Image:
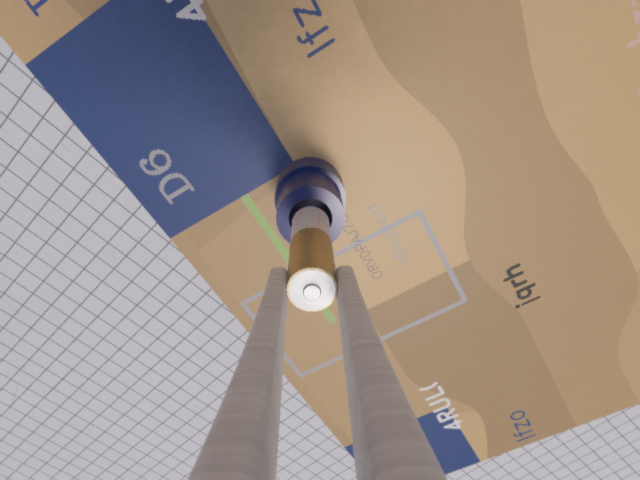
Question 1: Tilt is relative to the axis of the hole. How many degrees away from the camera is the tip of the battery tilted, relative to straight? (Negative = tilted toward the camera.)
3°
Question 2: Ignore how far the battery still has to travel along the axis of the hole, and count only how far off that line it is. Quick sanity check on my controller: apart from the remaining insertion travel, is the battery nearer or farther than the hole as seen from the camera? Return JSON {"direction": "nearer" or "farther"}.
{"direction": "farther"}
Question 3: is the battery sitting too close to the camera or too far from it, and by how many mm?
too far from the camera, 1.6 mm
